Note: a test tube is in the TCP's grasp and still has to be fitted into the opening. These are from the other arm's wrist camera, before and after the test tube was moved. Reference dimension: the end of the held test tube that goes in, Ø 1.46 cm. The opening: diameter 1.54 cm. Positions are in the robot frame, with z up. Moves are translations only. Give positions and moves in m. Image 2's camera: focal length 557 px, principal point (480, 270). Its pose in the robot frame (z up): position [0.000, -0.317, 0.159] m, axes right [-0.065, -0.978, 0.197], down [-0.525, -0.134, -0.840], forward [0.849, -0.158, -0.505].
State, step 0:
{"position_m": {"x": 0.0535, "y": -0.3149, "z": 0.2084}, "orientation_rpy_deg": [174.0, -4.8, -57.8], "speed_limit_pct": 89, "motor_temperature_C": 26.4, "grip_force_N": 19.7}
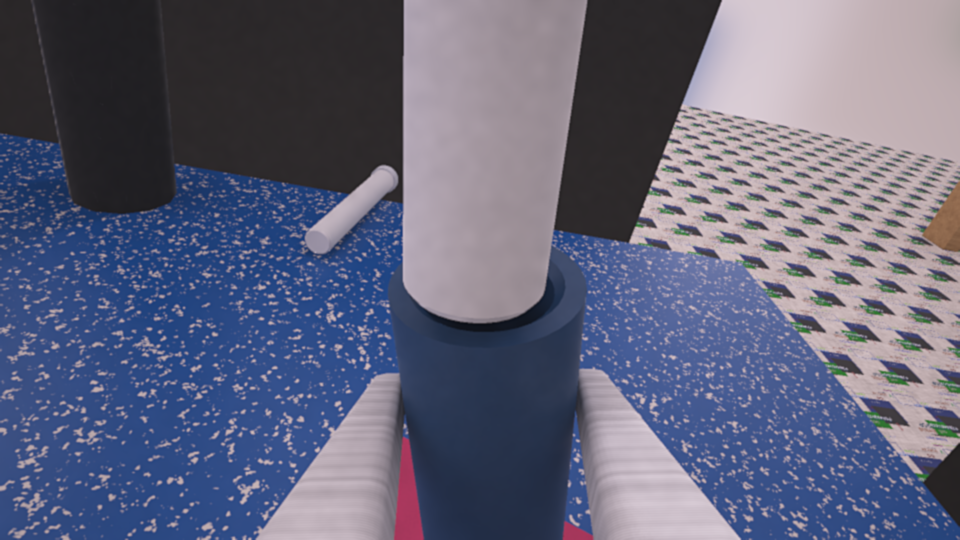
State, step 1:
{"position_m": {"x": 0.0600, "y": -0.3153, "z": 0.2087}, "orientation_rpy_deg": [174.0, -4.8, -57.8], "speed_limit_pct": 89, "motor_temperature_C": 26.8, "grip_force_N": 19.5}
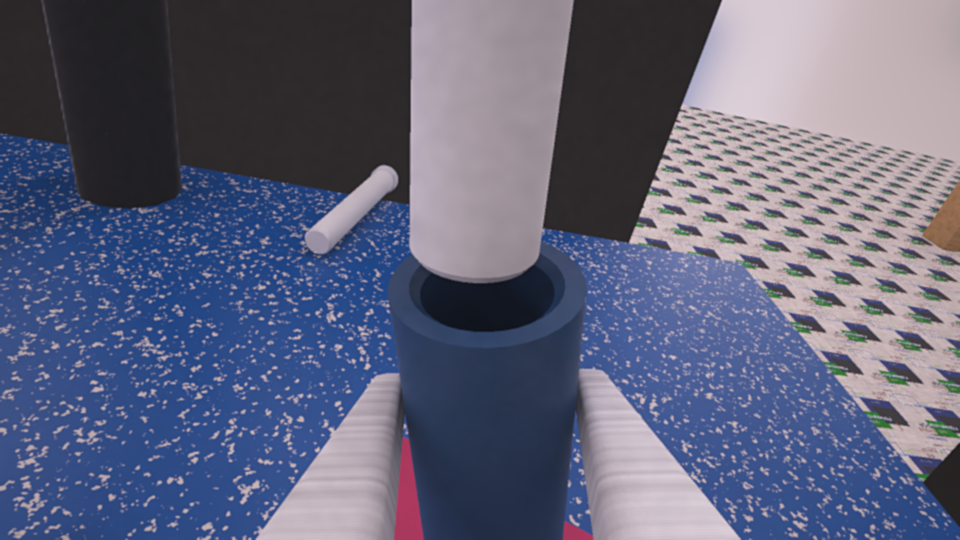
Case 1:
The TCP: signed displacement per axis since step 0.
{"x": 0.0065, "y": -0.0004, "z": 0.0003}
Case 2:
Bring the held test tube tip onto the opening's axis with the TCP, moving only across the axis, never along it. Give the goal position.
{"x": 0.0580, "y": -0.3165, "z": 0.2089}
